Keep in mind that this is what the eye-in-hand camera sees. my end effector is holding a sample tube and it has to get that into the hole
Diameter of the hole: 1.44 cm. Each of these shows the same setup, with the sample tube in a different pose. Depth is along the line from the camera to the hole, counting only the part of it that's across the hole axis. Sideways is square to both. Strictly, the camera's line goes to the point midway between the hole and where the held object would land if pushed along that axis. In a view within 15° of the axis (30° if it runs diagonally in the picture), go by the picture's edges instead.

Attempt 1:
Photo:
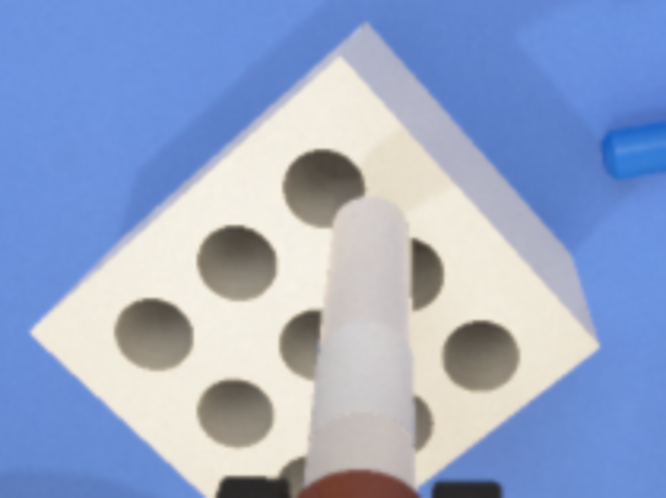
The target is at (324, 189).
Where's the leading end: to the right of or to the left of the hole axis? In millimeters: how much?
9.5 mm right
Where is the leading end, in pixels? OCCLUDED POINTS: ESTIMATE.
(371, 228)
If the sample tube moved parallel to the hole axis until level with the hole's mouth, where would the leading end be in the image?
(376, 206)

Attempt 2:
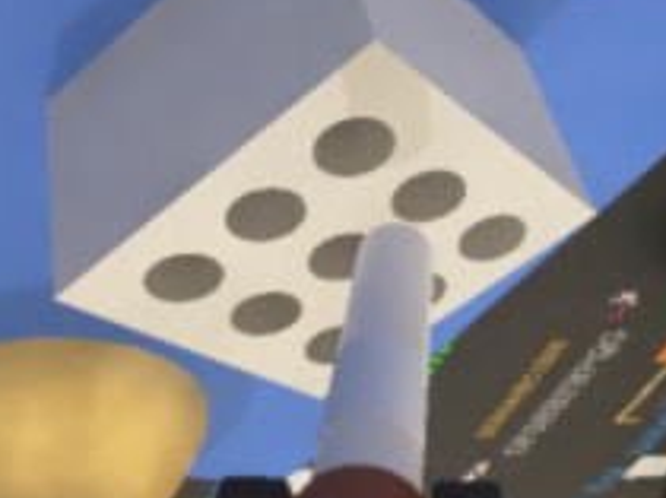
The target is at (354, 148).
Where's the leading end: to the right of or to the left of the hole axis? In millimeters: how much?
1.7 mm right
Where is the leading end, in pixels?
(396, 255)
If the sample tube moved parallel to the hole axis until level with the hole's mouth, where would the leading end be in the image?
(373, 177)

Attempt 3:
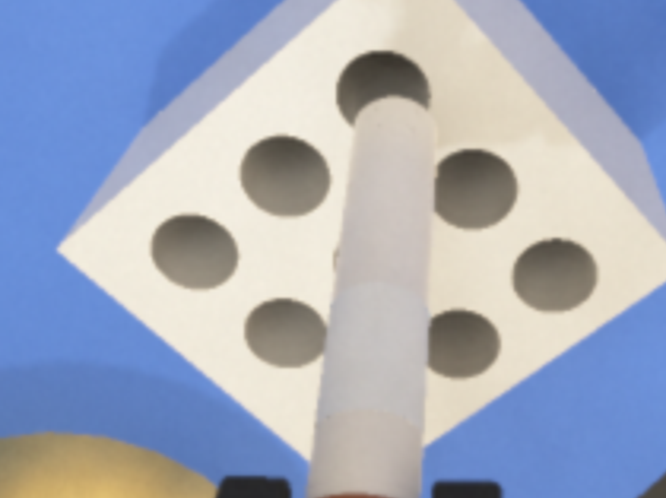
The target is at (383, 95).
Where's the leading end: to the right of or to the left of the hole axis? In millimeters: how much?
2.7 mm right
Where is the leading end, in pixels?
(396, 126)
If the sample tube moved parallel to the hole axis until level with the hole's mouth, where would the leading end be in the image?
(397, 120)

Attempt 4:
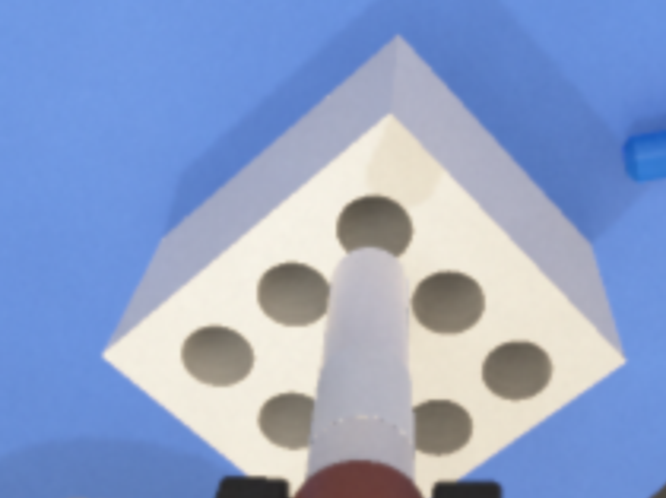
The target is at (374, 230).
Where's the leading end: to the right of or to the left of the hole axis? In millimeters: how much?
0.1 mm right
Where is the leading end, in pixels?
(369, 280)
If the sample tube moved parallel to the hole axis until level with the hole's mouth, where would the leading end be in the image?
(375, 222)

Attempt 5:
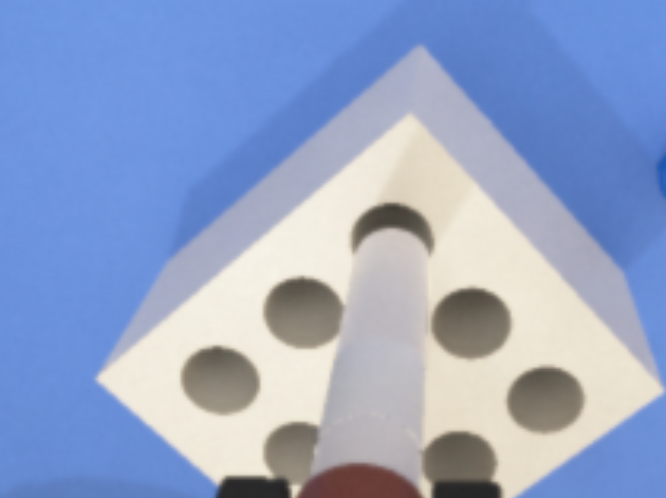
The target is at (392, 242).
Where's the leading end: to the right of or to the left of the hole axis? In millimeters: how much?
0.5 mm right
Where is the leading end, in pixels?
(392, 261)
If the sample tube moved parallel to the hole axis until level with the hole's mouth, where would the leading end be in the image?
(394, 244)

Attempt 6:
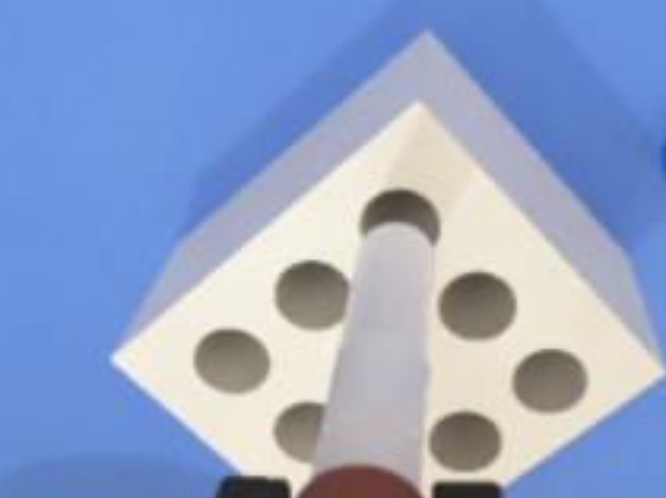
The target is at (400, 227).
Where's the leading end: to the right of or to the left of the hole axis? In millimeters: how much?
0.0 mm
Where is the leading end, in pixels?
(396, 255)
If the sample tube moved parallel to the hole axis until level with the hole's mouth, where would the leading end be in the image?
(400, 227)

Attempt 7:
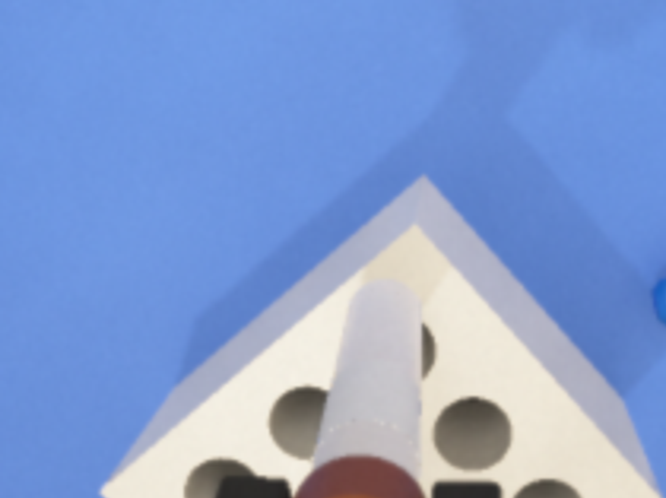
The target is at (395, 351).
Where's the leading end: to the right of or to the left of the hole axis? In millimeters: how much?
3.0 mm left
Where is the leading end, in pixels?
(385, 312)
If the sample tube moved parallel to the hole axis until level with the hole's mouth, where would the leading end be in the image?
(388, 300)

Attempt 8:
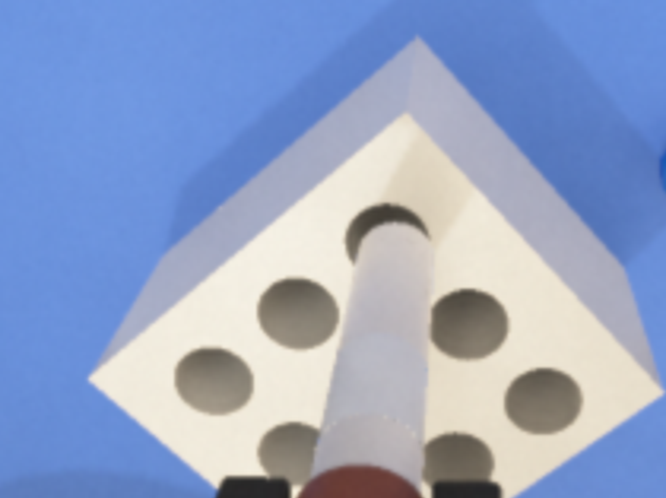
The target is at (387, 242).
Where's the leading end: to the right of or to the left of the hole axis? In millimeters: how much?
1.8 mm right
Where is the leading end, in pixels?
(396, 255)
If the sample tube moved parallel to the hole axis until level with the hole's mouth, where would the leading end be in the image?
(397, 244)
